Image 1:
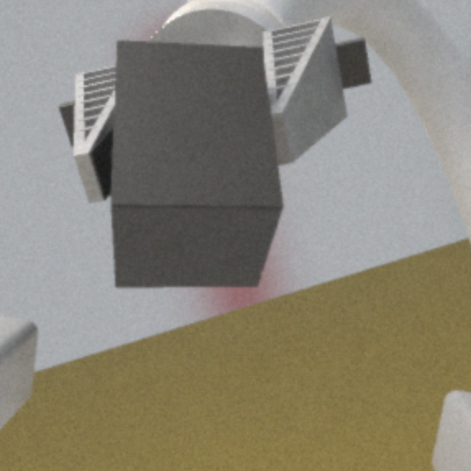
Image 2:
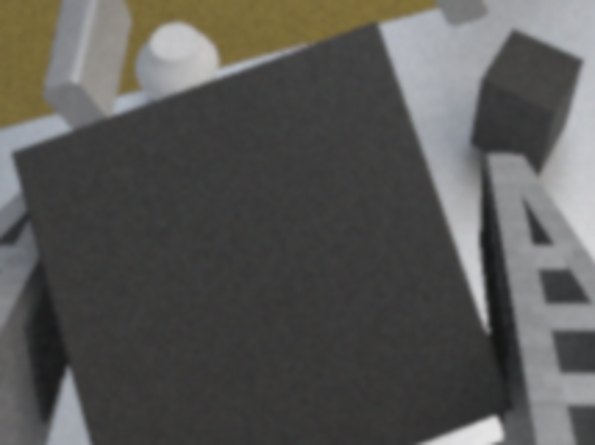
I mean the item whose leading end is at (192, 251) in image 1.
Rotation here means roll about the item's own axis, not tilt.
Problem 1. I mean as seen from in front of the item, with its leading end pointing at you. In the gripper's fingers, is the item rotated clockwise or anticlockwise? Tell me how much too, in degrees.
Clockwise, 20 degrees
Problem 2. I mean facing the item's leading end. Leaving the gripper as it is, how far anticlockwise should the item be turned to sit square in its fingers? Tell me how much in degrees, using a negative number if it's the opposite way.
20
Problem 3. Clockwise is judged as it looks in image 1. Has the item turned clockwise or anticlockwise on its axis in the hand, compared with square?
Clockwise
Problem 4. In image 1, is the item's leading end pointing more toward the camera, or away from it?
Toward
